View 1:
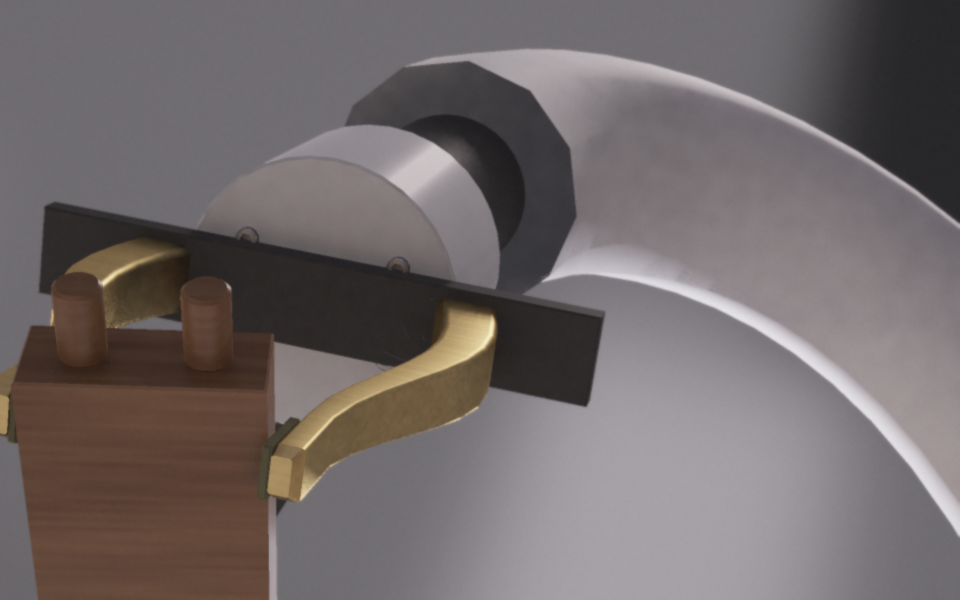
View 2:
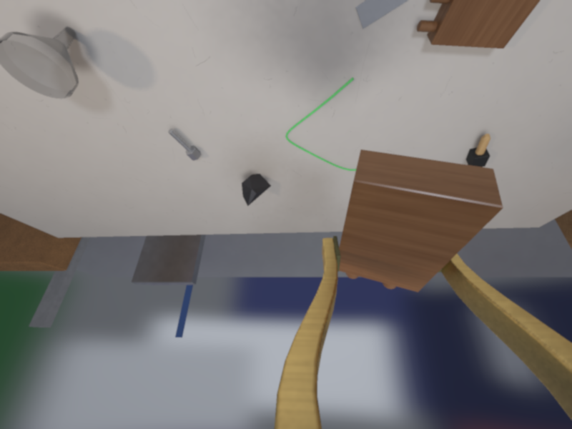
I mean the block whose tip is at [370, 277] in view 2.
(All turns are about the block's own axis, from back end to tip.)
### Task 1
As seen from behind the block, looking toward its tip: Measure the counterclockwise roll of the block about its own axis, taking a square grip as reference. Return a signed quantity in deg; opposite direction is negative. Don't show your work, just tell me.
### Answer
-16
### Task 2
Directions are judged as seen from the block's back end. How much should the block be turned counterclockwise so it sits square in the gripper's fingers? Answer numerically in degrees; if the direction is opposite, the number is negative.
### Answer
16
